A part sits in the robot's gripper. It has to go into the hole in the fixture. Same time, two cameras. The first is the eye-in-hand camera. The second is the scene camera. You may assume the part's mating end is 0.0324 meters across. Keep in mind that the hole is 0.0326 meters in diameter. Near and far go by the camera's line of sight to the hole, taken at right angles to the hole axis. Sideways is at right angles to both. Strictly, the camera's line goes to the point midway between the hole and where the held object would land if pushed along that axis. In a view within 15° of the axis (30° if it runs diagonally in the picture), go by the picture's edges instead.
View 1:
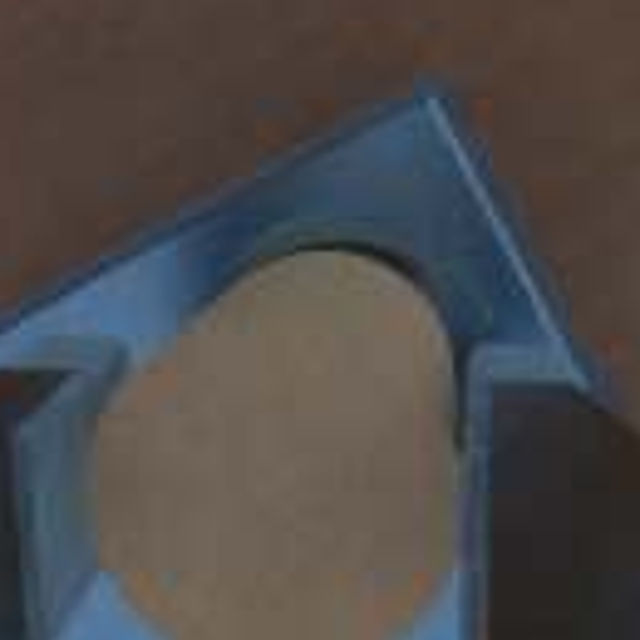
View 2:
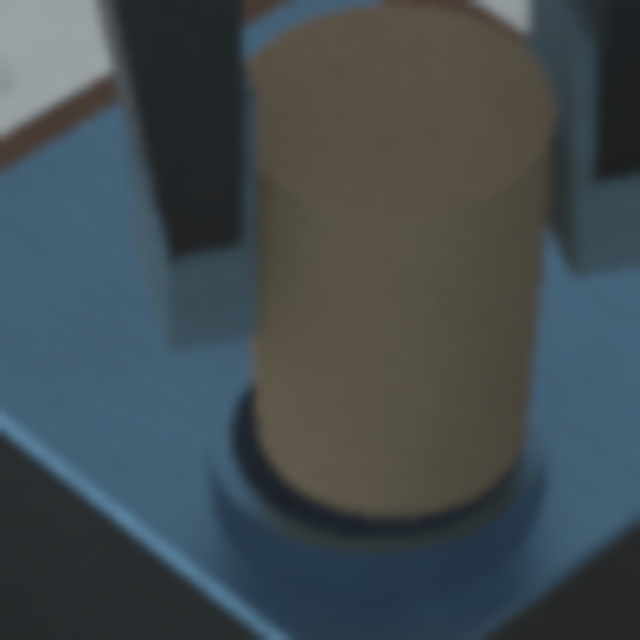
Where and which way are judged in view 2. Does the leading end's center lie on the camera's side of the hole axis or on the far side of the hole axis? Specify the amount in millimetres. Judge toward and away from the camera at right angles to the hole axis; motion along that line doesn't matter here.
camera's side, 0.1 mm
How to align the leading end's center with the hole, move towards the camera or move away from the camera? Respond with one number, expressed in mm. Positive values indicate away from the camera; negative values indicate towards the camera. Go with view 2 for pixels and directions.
0.1
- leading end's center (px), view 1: (326, 376)
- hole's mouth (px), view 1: (342, 376)
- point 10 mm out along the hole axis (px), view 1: (333, 400)
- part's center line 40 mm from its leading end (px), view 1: (278, 490)
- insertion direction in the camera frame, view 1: [0.00, -0.27, 0.96]
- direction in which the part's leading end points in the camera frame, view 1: [0.00, -0.27, 0.96]
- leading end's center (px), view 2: (393, 418)
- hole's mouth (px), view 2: (377, 432)
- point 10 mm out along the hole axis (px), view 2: (377, 364)
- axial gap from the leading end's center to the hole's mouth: 2.1 mm
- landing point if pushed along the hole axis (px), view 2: (393, 433)
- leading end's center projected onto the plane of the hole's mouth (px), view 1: (328, 371)
